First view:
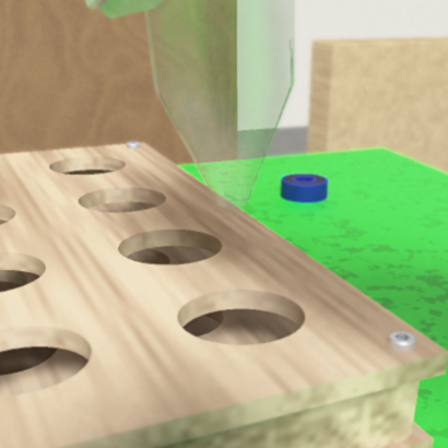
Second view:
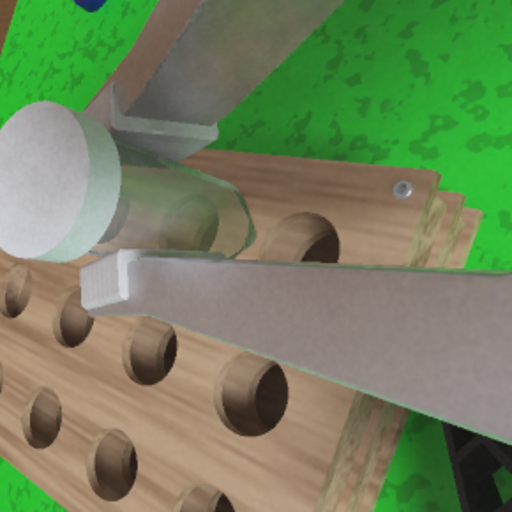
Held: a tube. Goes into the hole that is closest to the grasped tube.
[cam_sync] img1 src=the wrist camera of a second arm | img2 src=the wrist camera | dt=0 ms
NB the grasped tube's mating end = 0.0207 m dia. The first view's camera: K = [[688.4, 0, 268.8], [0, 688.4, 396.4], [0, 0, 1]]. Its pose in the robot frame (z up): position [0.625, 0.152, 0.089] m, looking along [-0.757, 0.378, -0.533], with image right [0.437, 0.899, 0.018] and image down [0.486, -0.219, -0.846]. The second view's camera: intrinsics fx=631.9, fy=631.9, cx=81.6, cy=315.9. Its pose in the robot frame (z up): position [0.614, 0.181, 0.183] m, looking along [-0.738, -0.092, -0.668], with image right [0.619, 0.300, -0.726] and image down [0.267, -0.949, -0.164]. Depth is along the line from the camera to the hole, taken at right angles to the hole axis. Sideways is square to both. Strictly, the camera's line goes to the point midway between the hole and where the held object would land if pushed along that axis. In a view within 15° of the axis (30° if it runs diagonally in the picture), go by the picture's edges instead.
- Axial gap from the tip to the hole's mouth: 20 mm
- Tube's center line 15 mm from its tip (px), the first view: (226, 108)
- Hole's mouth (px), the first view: (241, 315)
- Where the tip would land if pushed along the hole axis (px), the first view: (233, 310)
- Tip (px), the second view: (247, 235)
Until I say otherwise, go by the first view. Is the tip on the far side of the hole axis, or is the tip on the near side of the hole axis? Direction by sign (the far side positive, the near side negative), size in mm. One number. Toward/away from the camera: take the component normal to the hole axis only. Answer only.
2
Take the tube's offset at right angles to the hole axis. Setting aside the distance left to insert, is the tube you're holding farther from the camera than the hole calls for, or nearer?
Farther
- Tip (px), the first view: (232, 201)
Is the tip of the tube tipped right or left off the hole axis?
Right
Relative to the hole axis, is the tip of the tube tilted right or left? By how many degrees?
3 deg right
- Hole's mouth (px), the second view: (297, 254)
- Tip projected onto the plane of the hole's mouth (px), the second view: (288, 254)
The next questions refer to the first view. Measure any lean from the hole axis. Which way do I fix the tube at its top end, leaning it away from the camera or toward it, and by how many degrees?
Away from the camera, 9°
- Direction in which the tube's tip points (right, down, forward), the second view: [0.68, 0.03, 0.74]
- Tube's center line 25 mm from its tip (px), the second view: (190, 221)
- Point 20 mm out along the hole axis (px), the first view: (241, 203)
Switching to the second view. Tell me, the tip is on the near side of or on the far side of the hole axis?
Far side
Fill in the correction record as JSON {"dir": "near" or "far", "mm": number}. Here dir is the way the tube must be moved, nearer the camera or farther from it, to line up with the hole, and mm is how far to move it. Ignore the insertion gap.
{"dir": "near", "mm": 2}
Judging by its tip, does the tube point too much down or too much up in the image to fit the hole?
up
